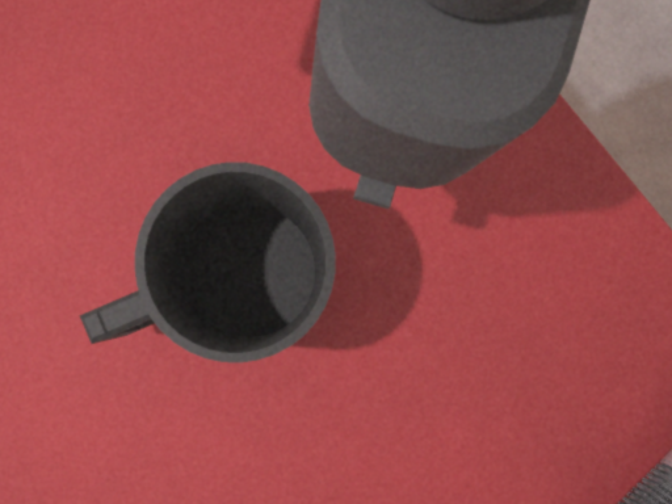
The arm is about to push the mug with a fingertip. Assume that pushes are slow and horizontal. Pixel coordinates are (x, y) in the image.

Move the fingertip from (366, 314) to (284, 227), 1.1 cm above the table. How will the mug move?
It slides, and turns counterclockwise by about 35° (seen from above).
